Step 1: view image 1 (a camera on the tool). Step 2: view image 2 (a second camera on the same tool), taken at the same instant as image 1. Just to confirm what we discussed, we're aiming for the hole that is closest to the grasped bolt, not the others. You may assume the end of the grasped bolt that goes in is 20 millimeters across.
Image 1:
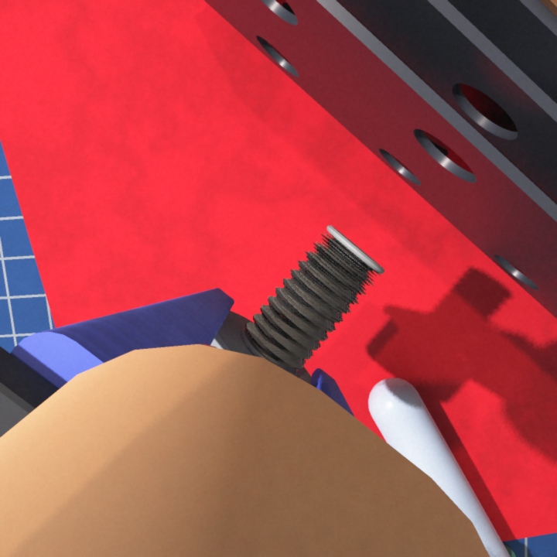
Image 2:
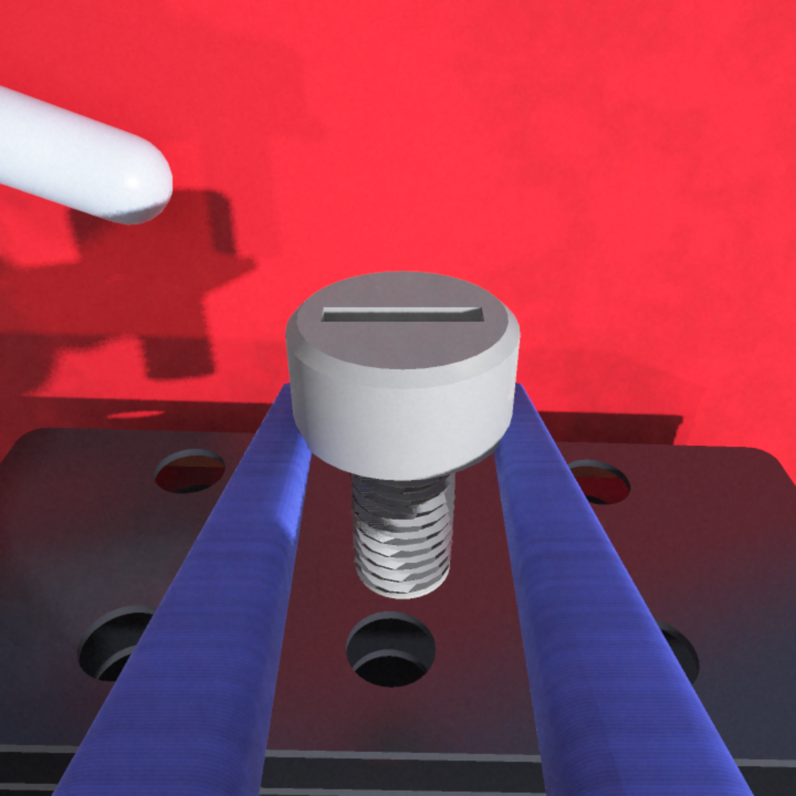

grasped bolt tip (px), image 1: [357, 247]
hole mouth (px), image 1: [444, 156]
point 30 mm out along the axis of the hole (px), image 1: [366, 241]
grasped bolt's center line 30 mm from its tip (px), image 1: [285, 331]
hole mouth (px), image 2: [391, 647]
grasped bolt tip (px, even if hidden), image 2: [402, 563]
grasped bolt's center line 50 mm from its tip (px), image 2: [402, 352]
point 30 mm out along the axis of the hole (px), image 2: [394, 556]
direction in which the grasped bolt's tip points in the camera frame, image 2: [0.00, 0.84, 0.55]
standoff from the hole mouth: 33 mm
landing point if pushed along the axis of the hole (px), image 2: [397, 663]
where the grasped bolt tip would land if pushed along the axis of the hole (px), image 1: [444, 150]
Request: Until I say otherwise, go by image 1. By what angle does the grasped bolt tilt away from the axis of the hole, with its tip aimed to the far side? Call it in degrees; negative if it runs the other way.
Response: -0.6
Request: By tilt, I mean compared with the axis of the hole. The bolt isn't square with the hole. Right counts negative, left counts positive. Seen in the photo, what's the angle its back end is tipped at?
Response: -1.9°
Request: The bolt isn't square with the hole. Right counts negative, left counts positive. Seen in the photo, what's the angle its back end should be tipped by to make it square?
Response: 1.9°
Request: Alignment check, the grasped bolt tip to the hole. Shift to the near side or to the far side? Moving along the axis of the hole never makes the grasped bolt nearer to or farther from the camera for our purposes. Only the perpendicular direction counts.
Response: far side
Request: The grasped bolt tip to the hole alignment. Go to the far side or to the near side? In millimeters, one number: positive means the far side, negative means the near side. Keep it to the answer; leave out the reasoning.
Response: 5
